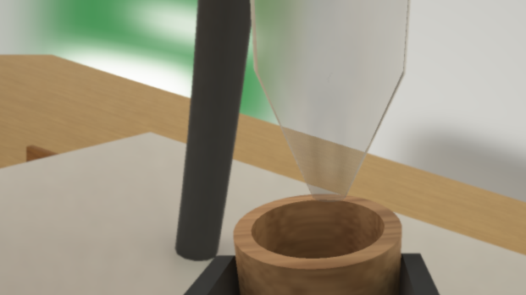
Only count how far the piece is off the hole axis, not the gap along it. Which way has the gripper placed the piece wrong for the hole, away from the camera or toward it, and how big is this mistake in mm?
Toward the camera, 3.3 mm.

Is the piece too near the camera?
Yes

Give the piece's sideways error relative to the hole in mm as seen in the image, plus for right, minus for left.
+2.5 mm

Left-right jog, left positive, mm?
2.5 mm

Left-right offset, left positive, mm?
-2.5 mm

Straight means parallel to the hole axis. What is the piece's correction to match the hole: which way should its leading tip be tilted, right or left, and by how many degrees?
Right, 2 degrees
